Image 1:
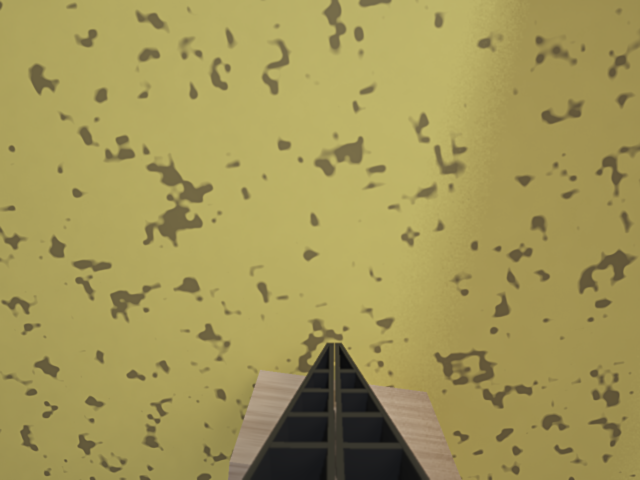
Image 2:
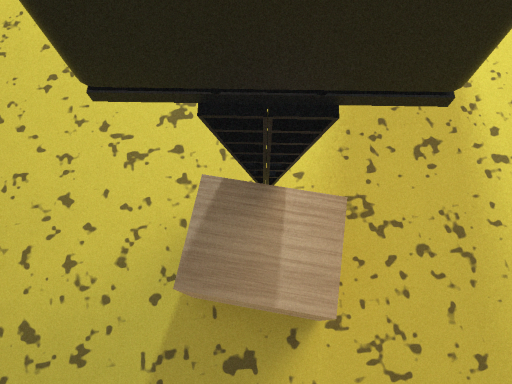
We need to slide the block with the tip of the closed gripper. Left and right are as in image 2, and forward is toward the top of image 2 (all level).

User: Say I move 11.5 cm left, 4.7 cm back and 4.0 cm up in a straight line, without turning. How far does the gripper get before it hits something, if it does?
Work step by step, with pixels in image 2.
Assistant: Path of the gripper's tip: (265, 177) to (2, 243)
Height above the table: 1.4 cm to 5.3 cm
After 1.3 cm, a finger hits the block at (221, 177).
Answer: About 1.3 cm
